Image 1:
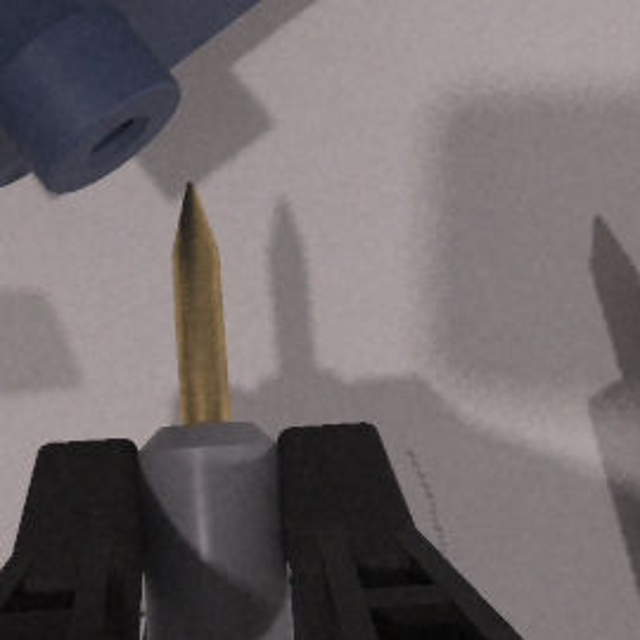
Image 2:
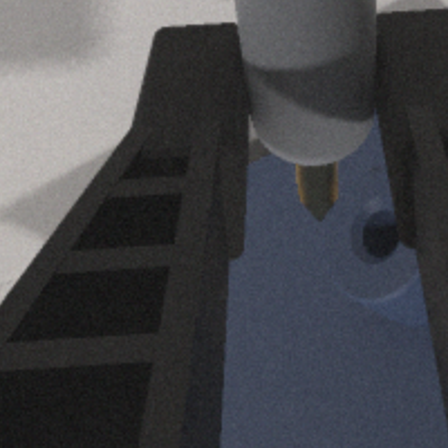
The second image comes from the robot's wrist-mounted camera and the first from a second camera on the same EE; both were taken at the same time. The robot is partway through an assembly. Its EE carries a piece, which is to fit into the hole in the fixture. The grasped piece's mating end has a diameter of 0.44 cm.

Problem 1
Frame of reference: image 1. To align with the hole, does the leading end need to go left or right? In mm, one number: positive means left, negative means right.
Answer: 2.9
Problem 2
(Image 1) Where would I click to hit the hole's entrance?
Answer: (117, 141)
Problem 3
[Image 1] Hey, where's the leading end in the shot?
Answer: (190, 183)
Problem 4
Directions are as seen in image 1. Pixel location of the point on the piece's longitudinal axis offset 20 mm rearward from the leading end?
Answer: (204, 401)
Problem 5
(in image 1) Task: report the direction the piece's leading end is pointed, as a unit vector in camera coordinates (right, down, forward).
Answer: [-0.06, -0.97, 0.24]
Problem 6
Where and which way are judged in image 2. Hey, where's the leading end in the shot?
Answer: (320, 219)
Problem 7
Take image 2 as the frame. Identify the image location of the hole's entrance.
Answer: (376, 230)
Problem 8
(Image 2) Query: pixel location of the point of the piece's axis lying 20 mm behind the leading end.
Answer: (314, 128)
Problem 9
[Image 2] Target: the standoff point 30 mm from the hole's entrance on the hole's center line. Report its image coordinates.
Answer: (214, 133)
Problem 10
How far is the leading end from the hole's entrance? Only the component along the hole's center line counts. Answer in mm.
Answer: 7.5 mm
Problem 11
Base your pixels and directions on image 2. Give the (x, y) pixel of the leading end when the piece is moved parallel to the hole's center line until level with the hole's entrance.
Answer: (356, 240)
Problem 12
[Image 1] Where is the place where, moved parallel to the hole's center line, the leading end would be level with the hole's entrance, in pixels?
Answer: (141, 122)
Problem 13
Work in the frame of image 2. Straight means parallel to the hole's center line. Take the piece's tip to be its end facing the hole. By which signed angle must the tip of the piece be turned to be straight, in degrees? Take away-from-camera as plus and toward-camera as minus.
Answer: -27°
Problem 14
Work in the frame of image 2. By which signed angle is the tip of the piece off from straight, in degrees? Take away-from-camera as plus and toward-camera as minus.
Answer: +27°
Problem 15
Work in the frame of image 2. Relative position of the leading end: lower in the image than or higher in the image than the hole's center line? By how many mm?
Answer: 2.2 mm lower
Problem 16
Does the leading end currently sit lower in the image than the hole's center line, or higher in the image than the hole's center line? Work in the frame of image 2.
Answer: Lower
